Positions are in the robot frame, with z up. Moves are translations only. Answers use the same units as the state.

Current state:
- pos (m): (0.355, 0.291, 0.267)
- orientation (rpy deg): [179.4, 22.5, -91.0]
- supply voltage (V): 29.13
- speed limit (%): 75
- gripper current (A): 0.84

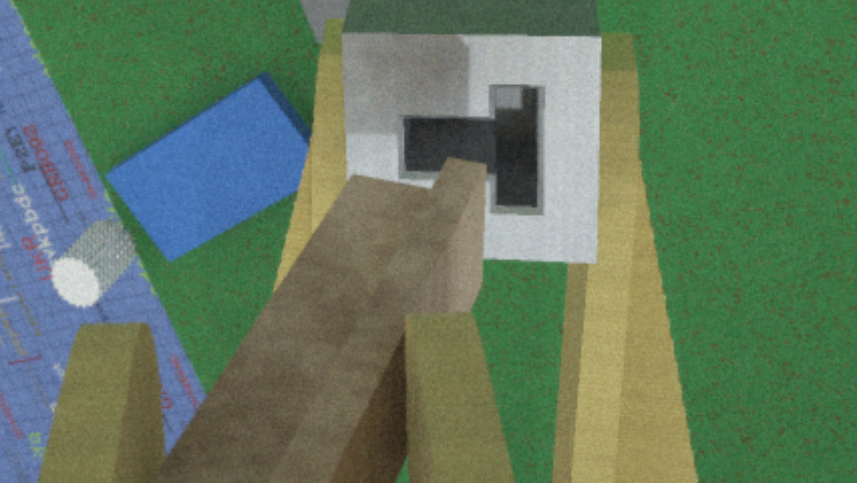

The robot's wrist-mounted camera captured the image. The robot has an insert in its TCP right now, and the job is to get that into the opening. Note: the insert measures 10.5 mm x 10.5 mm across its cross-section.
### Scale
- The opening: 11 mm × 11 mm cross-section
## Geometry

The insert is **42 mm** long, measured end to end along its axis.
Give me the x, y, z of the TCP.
(0.355, 0.291, 0.267)
